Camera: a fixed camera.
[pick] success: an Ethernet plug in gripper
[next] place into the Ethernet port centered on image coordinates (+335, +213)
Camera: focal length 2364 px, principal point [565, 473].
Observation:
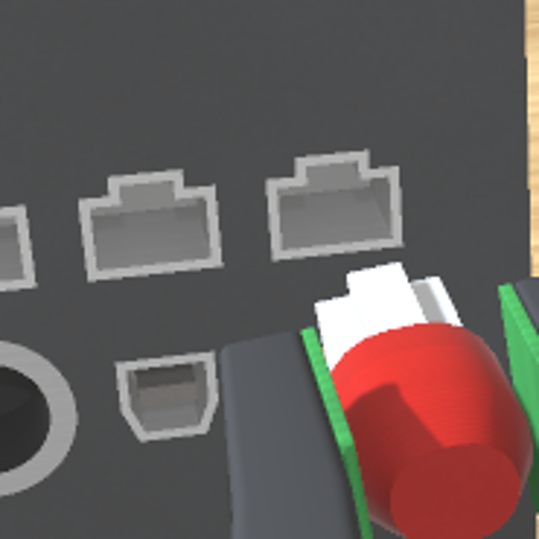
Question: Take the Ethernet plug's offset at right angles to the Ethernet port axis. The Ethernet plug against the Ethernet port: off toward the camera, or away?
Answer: toward the camera

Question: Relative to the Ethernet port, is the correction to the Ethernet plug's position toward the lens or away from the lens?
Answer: Away from the lens

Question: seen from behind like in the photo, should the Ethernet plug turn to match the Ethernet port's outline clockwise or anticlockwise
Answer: clockwise

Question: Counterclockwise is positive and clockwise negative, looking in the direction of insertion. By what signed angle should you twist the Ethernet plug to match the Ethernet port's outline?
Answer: -6°
